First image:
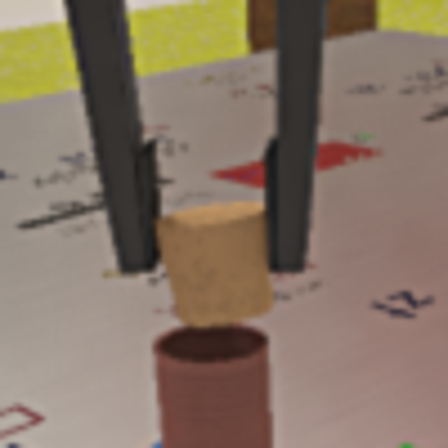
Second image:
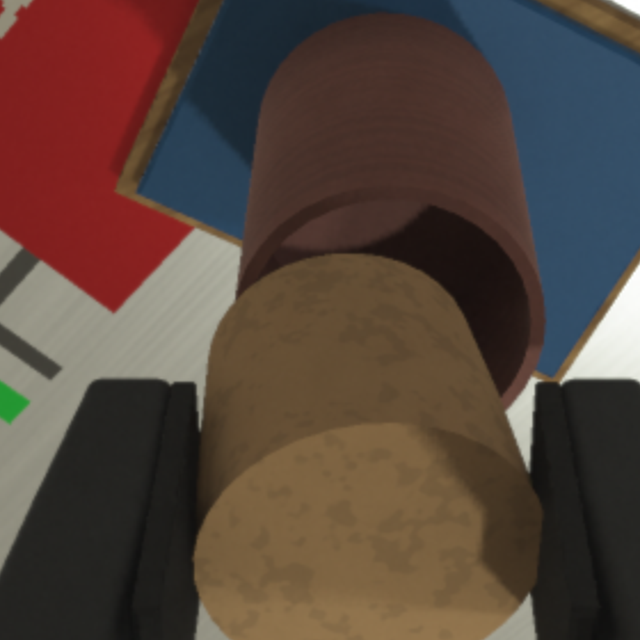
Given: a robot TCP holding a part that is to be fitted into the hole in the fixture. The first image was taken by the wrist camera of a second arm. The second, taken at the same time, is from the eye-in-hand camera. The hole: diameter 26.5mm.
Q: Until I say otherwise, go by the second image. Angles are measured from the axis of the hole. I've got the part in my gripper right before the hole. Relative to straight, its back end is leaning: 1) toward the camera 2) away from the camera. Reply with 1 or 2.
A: 2

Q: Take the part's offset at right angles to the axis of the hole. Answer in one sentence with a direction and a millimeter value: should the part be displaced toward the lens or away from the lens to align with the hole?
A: It should be displaced 1.1 mm away from the lens.

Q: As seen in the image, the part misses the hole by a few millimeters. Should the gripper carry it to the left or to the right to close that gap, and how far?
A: To the right, 4.4 mm

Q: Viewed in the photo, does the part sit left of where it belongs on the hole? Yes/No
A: Yes

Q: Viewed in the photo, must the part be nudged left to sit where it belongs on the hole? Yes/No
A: No

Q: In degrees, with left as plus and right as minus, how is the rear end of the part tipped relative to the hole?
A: -6°
